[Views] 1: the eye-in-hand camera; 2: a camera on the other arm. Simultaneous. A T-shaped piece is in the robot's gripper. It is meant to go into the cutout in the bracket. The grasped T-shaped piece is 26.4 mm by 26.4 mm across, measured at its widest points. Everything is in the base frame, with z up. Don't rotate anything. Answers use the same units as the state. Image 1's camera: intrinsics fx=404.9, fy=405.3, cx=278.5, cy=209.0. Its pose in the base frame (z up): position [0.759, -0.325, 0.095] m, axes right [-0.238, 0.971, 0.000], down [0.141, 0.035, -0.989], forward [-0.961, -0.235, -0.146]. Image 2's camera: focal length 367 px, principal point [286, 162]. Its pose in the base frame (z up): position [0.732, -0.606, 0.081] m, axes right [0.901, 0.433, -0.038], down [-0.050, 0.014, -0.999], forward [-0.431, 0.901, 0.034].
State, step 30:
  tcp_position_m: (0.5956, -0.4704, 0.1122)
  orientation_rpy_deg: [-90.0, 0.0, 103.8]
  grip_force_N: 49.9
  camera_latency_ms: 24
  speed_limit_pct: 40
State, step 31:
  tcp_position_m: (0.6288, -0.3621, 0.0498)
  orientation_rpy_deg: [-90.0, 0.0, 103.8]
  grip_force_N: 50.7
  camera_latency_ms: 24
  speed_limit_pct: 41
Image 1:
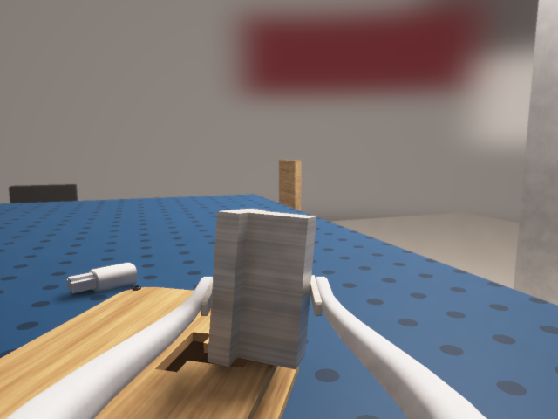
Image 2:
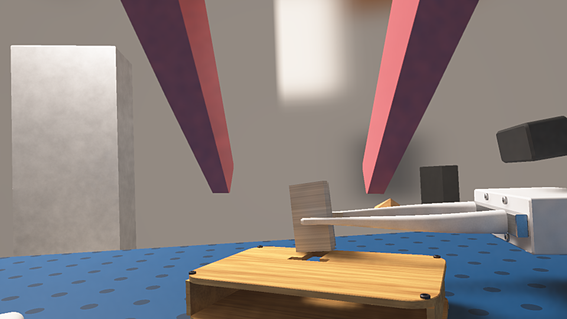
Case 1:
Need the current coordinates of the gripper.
(0.6288, -0.3621, 0.0498)

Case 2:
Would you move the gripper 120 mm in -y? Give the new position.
(0.6288, -0.4821, 0.0498)
